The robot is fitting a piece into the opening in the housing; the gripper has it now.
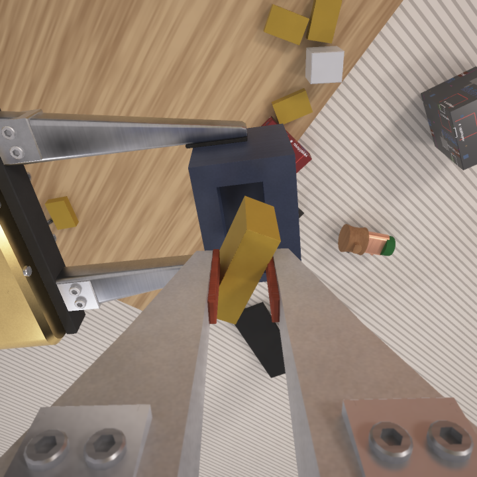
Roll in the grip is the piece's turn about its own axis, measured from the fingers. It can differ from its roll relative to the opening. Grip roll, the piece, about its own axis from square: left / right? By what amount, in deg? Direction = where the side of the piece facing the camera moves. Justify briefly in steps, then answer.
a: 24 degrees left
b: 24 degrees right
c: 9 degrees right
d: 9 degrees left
Across its leading end, its midline runs from (225,237) to (253,246)
Square in the fingers, that would run from (224,242) to (254,241)
So it's rolled about 24° right
So: b
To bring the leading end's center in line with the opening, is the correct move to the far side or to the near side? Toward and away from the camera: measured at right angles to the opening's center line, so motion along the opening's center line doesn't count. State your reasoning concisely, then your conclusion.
Leading end at (239,242), opening at (246,232)
Gap along the axis ≈ 16.5 mm
Pushed straight in, it lands at (238,219)
Its miss has a component of 12.8 px to the near side
Scale that way ≈ 2.24 px/mm
Offset = 12.8 / 2.24 = 5.7 mm
So: far side
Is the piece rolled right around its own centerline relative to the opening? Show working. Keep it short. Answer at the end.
Across its leading end, its midline runs from (225,237) to (253,246)
Matched to the opening, that would run from (224,243) to (254,240)
So it's rolled about 30° right
So: yes
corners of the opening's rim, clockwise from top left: (216,187), (262,181), (272,272), (231,276)
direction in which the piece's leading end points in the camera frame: [-0.01, -0.51, 0.86]
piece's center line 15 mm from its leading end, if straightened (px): (240,266)
